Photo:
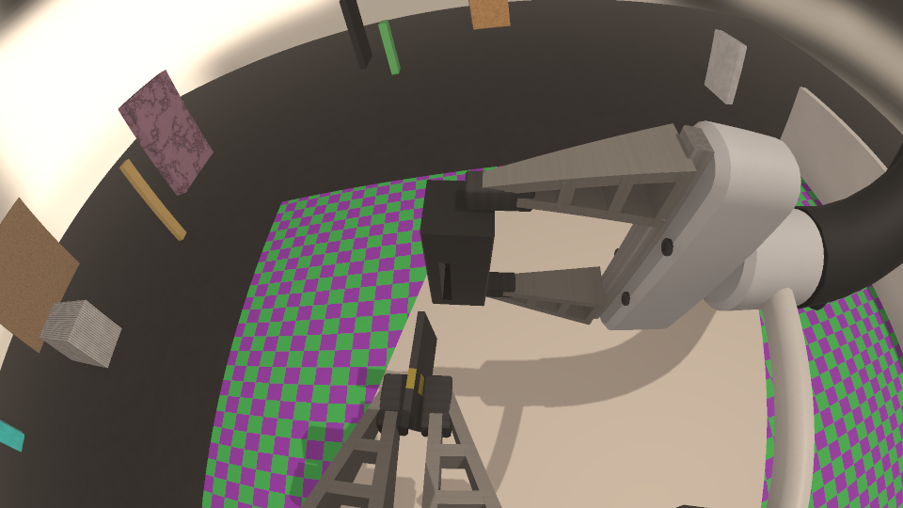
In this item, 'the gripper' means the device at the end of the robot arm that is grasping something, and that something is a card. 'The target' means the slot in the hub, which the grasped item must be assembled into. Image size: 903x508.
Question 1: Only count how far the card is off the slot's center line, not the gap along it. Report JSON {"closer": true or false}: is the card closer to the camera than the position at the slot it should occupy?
{"closer": false}
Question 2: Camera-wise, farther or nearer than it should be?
Farther
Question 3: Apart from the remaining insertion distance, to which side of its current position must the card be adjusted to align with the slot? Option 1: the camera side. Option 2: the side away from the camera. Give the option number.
1
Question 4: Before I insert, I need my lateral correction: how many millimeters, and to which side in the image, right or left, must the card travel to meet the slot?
4.2 mm, right
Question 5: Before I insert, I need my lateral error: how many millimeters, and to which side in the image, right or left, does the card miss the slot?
4.2 mm, left
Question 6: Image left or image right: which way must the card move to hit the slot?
Image right
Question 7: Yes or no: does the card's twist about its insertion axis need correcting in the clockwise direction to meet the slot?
Yes
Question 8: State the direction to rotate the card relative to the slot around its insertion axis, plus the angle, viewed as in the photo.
clockwise, 5°
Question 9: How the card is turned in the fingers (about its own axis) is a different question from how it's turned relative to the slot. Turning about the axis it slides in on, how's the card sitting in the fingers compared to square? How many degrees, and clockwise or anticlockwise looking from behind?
5 degrees anticlockwise
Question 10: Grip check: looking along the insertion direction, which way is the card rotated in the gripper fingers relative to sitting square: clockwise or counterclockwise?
Counterclockwise
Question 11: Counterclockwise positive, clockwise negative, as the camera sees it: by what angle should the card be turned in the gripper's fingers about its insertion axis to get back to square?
-5°
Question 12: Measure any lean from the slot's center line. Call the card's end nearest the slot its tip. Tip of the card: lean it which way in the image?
Left
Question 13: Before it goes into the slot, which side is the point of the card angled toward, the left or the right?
It's angled toward the right.
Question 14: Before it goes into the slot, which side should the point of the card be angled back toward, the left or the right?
It should be angled back toward the left.
